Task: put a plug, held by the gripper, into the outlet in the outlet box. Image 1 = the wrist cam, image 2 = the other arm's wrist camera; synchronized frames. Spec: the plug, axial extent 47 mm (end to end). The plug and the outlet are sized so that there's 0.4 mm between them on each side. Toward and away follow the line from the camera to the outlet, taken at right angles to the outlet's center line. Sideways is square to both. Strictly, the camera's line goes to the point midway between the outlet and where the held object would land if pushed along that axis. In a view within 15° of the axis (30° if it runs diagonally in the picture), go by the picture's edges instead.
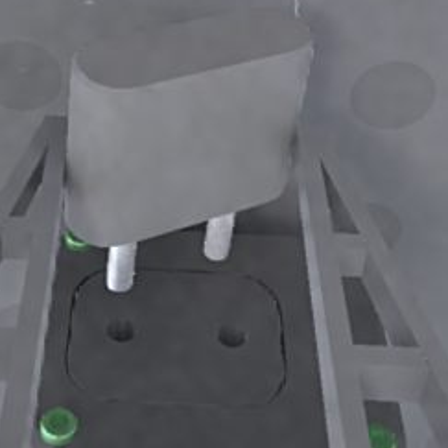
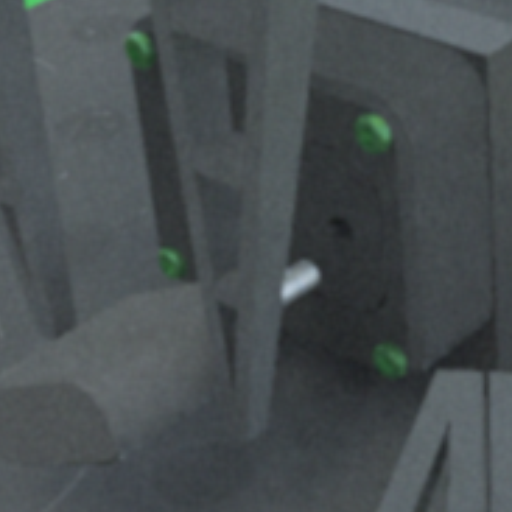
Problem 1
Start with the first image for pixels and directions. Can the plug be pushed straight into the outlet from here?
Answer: Not yet. Tilt the plug's rear end 2° left, pivoting on its tip. Roll it 28° clockwise, as seen from its rear end. Shift the plug 2 mm right and 7 mm to the near side. Then push it straight in.
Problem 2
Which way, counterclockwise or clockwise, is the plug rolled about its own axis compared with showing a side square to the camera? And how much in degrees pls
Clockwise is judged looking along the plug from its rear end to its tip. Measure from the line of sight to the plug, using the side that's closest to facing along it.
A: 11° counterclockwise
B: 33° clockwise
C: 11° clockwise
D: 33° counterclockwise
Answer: D
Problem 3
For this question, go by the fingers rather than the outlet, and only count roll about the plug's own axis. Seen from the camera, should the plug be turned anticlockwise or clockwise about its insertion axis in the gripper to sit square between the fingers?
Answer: Clockwise
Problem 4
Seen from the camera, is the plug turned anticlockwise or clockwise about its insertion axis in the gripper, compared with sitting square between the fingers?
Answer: Anticlockwise
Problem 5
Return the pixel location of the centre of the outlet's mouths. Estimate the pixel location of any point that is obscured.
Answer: [176, 332]
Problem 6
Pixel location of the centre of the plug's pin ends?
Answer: [168, 268]
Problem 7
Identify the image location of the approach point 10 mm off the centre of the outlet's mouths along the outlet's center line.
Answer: [179, 292]
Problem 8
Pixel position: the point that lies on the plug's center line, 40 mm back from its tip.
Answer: [192, 83]
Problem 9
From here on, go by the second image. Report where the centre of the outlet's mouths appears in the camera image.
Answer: [296, 212]
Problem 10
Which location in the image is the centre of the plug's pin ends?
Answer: [275, 277]
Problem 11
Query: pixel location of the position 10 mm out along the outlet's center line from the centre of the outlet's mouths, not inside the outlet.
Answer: [253, 240]
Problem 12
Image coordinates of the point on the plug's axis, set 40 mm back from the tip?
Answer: [78, 401]
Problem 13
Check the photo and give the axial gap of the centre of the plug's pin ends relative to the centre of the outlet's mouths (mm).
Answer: 8 mm
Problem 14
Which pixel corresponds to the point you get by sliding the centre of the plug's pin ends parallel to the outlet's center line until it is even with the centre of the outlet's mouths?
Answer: [309, 254]
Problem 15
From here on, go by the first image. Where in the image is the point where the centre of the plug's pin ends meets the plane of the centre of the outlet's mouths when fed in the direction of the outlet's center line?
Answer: [166, 300]
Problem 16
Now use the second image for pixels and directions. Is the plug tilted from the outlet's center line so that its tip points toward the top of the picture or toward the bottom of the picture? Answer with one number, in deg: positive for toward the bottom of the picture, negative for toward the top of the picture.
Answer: +1
